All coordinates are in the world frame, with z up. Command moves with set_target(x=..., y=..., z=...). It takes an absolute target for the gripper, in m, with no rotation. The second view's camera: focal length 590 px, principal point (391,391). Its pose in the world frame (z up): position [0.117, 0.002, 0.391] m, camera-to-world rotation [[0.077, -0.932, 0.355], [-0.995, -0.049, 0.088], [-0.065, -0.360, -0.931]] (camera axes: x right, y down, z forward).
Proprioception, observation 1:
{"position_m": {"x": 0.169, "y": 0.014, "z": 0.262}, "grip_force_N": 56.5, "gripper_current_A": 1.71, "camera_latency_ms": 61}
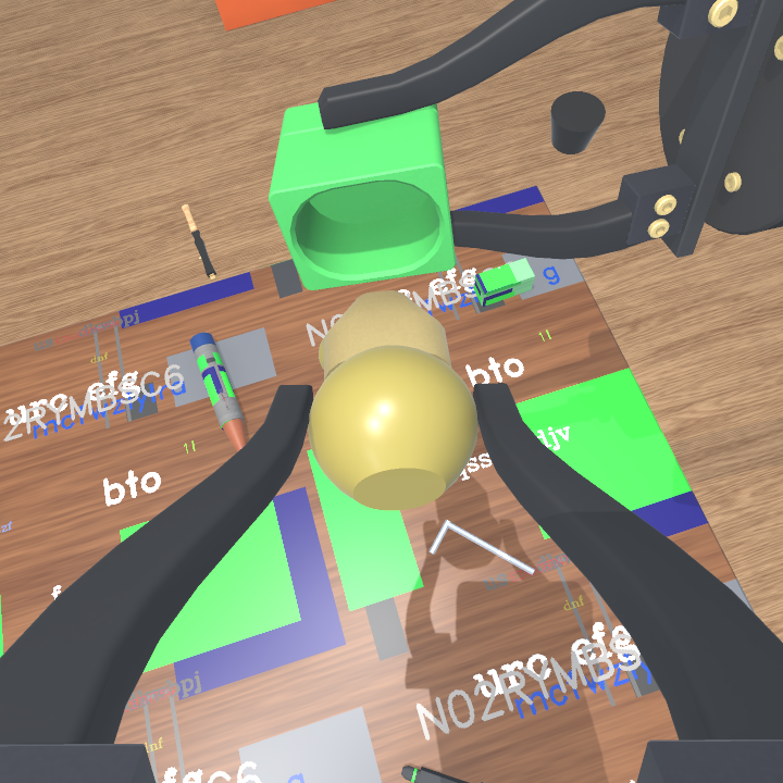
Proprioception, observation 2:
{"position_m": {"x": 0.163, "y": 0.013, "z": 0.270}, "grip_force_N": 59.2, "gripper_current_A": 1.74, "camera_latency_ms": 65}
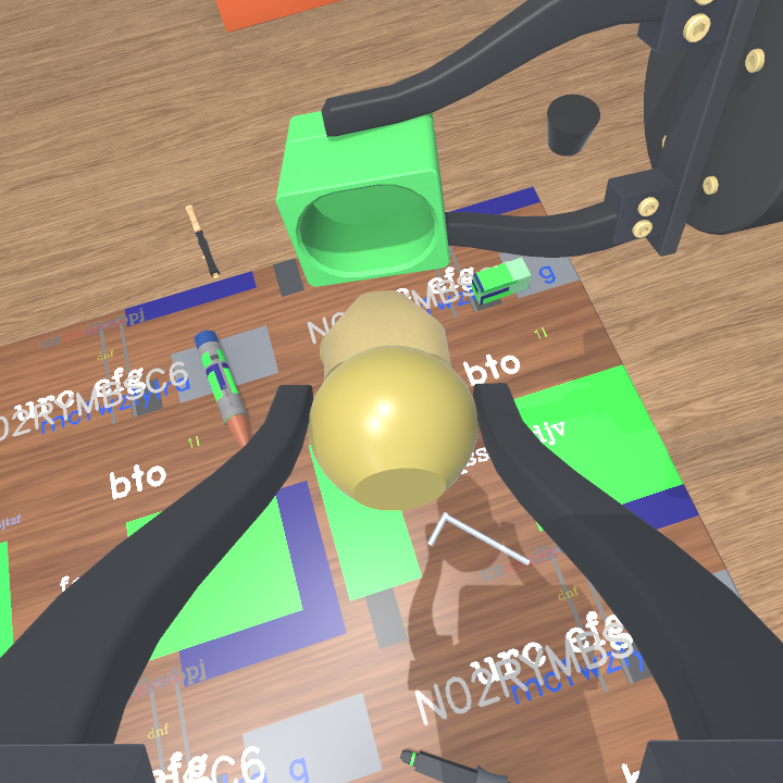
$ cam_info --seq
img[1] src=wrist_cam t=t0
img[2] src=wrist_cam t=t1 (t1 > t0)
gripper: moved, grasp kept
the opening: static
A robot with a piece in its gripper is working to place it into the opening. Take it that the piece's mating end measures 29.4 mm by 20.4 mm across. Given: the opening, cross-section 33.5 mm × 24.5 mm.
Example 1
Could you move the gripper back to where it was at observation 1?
set_target(x=0.169, y=0.014, z=0.262)
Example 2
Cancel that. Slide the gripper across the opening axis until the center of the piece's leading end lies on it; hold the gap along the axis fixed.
set_target(x=0.166, y=0.016, z=0.282)
